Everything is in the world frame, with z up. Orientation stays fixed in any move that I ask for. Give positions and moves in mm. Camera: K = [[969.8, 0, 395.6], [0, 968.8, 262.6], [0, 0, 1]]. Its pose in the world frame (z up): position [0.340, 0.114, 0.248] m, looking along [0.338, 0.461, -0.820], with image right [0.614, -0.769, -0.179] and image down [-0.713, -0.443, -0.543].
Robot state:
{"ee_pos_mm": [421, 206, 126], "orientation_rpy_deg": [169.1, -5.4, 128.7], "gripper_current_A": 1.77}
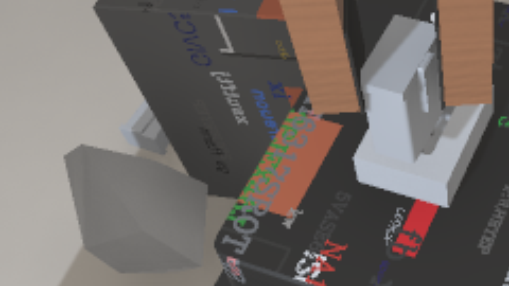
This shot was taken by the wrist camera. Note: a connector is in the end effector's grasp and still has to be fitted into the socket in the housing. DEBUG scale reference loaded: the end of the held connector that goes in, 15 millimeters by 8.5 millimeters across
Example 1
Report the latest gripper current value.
1.77 A
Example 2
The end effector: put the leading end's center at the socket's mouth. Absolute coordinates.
[429, 211, 117]
